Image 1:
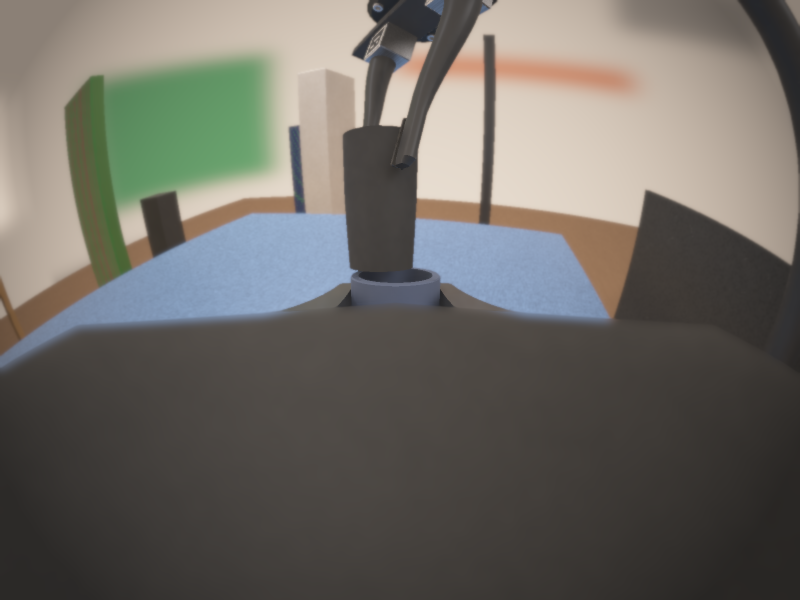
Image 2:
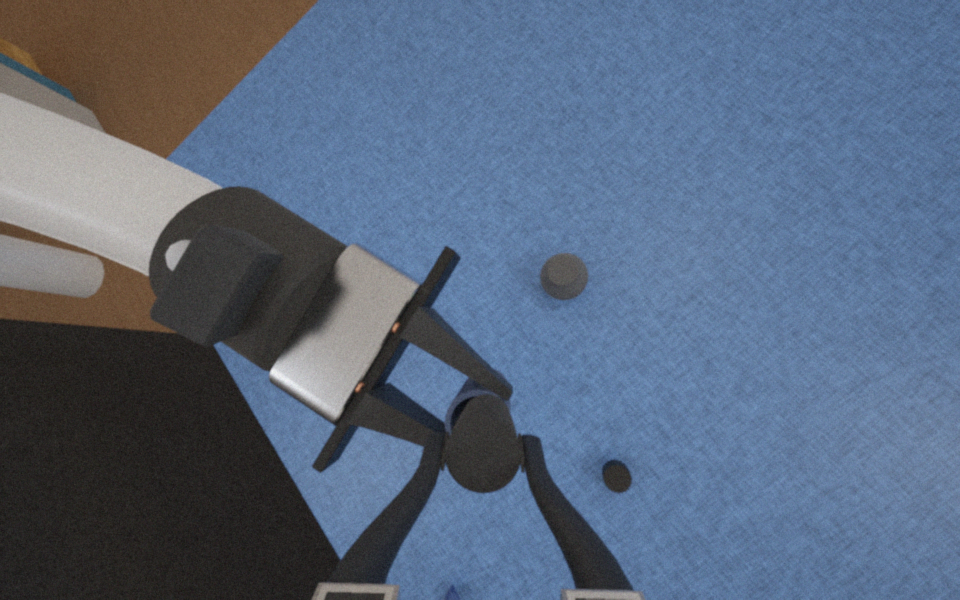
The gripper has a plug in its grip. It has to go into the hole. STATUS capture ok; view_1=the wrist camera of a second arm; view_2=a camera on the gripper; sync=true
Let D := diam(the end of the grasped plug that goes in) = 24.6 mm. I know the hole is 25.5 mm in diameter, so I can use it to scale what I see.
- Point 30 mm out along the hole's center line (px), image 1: (395, 186)
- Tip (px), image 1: (381, 266)
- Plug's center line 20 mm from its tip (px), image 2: (485, 431)
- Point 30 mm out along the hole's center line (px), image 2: (471, 444)
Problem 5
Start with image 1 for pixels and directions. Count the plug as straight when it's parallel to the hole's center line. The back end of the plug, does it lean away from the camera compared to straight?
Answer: Yes
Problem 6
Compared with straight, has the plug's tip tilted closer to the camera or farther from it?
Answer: Closer to the camera.
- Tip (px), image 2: (486, 418)
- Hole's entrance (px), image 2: (477, 423)
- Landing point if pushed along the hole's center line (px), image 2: (486, 417)
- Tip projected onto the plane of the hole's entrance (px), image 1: (381, 273)
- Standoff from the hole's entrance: 2 mm
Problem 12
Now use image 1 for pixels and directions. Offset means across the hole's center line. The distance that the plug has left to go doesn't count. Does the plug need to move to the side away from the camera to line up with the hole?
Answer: No
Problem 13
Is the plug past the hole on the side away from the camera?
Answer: Yes
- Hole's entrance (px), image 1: (395, 274)
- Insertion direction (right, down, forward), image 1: [0.00, 0.97, 0.26]
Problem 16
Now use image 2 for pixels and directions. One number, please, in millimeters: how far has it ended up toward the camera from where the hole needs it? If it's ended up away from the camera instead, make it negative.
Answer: +4 mm
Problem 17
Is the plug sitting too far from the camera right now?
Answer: No
